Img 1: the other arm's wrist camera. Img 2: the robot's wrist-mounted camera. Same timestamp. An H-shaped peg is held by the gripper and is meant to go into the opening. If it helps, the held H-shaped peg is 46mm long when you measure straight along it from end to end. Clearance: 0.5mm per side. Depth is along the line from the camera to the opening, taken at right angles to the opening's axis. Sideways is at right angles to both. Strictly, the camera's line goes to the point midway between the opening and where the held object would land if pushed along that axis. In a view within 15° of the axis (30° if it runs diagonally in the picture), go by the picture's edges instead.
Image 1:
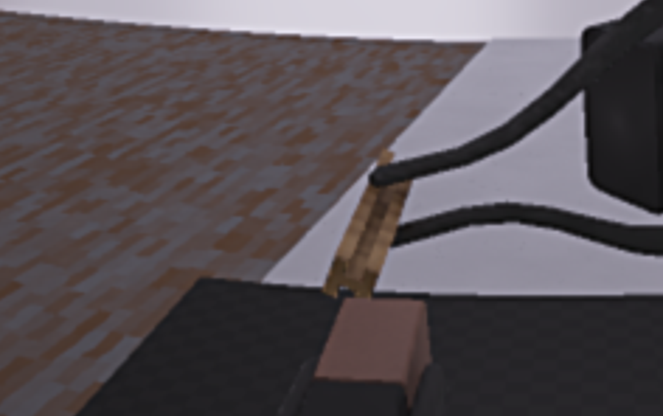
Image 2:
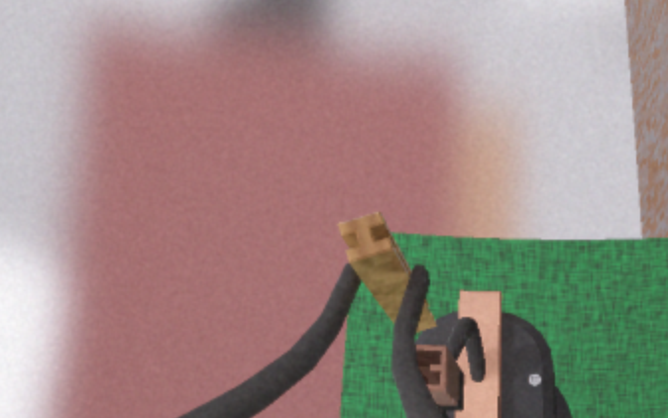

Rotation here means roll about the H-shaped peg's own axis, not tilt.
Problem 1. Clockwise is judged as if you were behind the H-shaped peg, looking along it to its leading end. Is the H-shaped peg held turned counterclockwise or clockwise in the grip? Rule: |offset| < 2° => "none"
counterclockwise

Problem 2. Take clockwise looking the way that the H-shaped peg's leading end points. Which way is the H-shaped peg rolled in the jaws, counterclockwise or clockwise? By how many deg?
counterclockwise, 22.9°

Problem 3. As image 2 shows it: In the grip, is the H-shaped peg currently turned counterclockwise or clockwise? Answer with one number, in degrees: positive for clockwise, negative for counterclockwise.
-22.9

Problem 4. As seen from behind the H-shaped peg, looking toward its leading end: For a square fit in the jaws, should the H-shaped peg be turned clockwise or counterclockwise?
clockwise
